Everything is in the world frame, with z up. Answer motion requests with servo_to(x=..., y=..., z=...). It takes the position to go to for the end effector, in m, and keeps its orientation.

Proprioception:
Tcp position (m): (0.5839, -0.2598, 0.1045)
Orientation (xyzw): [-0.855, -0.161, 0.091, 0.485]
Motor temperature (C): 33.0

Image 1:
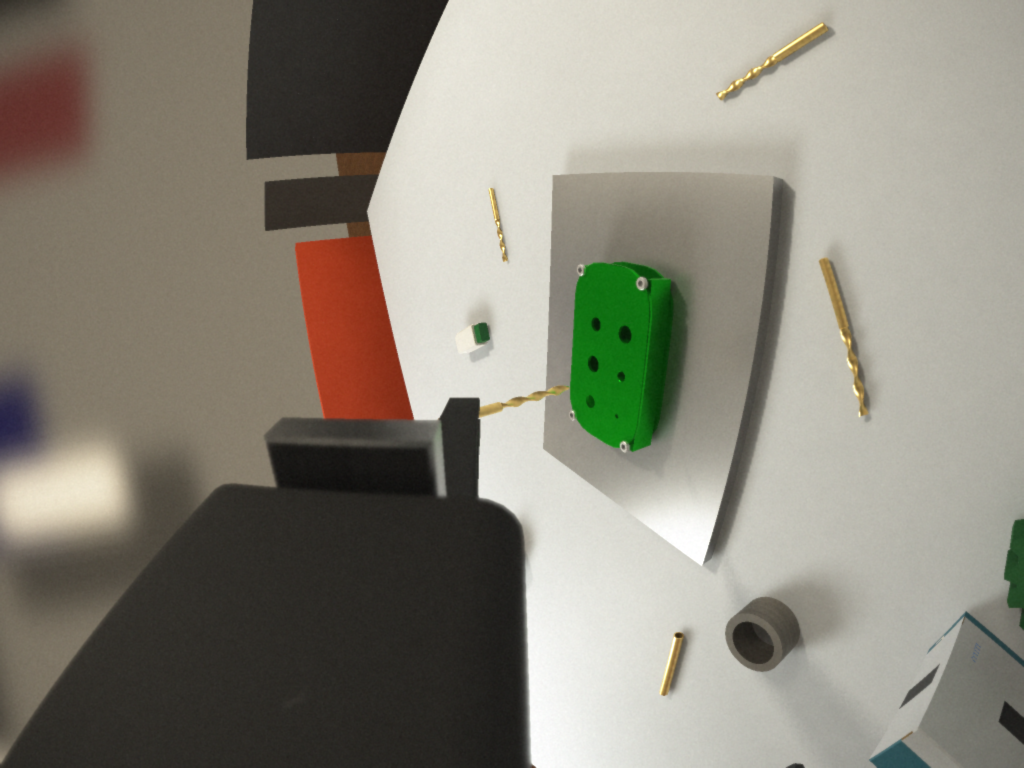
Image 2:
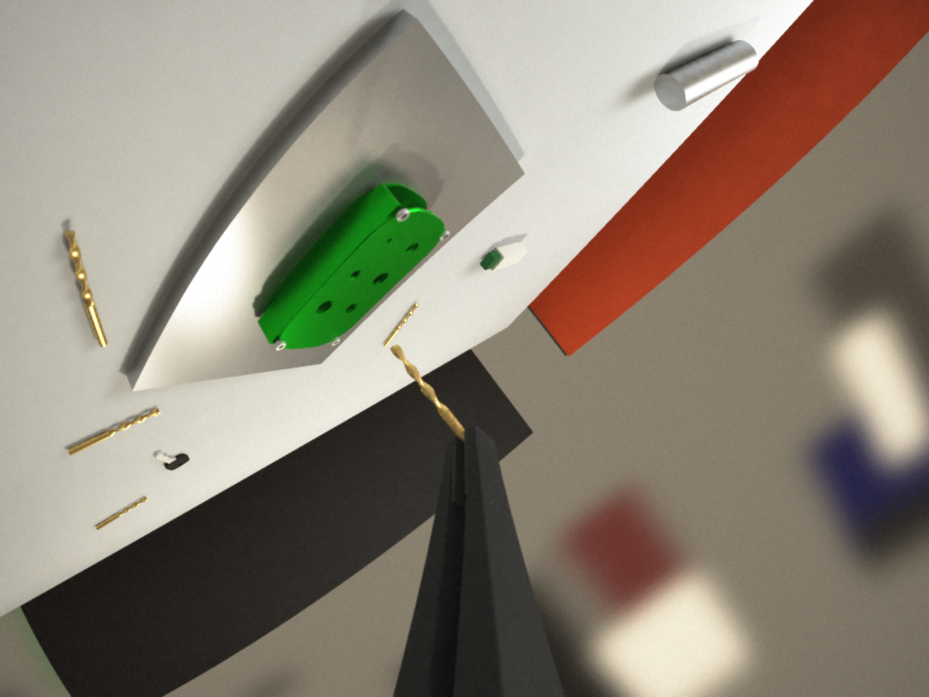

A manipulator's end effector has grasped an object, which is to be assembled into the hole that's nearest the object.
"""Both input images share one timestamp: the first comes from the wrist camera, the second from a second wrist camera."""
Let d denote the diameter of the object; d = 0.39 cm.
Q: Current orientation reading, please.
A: [-0.855, -0.161, 0.091, 0.485]
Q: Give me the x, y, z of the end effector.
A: (0.5839, -0.2598, 0.1045)
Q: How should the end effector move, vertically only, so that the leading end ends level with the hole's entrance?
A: servo_to(x=0.5839, y=-0.2598, z=0.0697)
